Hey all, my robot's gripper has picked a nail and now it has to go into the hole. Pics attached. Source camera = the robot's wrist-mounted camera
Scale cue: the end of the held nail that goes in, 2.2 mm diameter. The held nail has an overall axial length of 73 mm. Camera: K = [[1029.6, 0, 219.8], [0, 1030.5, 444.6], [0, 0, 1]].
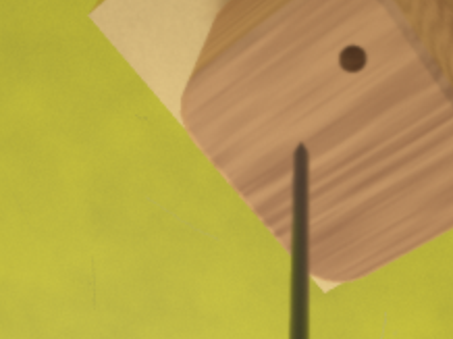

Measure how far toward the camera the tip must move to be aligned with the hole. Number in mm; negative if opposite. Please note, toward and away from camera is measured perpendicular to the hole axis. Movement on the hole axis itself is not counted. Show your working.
Tip at (301, 142), hole at (352, 59)
Gap along the axis ≈ 11.8 mm
Pushed straight in, it lands at (310, 102)
Its miss has a component of 51.1 px away from the camera
Scale that way ≈ 6.74 px/mm
Offset = 51.1 / 6.74 = 7.6 mm
=> 7.6

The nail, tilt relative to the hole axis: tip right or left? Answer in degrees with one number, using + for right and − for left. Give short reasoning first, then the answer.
Tip at (301, 142)
30 mm back along its center line: (299, 269)
If it were straight, that would be at (272, 267)
The difference has a component of 27.3 px right
At about 8.54 px/mm, that's 27.3 / 8.54 = 3.2 mm
Its rear end leans asin(3.2 / 30) = 6° that way, so its tip points left
=> -6

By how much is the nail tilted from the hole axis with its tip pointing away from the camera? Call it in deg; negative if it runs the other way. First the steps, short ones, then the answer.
If it were straight, the nail would be seen about 29° from end-on
It's seen about 28° from end-on
Its rear end leans 29 - 28 = 1° toward the camera, so its tip points away from the camera
=> 1
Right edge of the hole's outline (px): (366, 61)
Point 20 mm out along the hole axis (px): (340, 127)
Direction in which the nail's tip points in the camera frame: [0.06, -0.70, 0.71]
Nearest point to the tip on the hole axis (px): (345, 97)
